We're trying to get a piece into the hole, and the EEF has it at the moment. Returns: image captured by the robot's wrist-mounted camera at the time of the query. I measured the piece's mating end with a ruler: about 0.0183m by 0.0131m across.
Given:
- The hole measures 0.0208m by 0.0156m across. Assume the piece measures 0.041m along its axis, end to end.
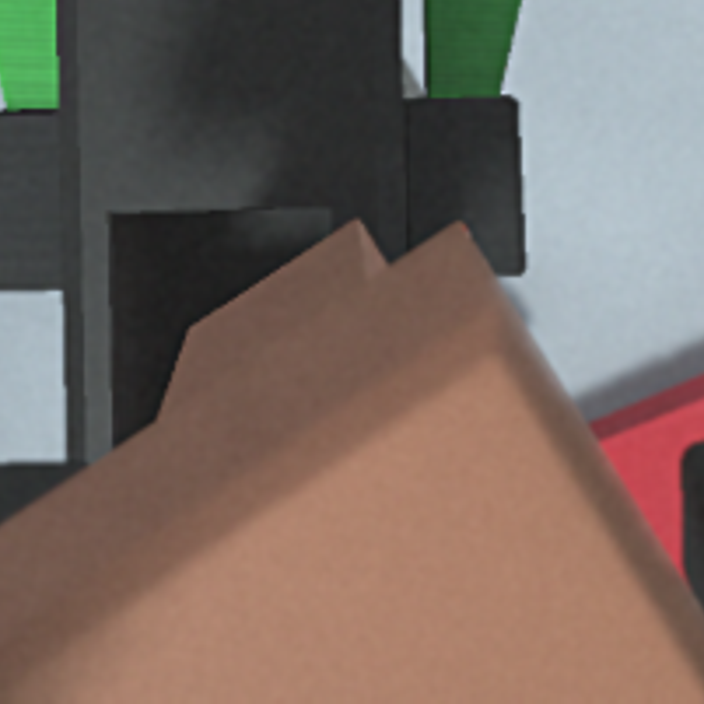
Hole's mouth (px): (224, 357)
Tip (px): (347, 391)
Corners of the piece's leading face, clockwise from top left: (189, 328), (357, 217), (503, 453), (336, 569)
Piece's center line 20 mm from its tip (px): (356, 547)
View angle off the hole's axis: 25 degrees
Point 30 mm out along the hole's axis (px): (135, 650)
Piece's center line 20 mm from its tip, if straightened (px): (336, 584)
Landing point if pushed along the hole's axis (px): (349, 350)
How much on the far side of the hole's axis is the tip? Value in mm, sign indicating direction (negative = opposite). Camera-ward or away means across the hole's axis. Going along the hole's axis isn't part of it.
-2
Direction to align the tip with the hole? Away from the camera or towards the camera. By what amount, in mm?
Away, 2 mm
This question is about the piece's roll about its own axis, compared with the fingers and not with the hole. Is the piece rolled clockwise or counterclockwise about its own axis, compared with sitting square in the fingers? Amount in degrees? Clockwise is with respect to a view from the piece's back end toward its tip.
Counterclockwise, 31 degrees
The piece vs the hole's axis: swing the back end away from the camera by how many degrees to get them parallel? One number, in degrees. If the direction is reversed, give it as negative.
5
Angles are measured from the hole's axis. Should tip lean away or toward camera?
toward
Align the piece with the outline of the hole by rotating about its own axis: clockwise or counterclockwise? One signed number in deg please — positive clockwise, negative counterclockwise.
31
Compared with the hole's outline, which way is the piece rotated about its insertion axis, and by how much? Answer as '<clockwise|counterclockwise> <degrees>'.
counterclockwise 31
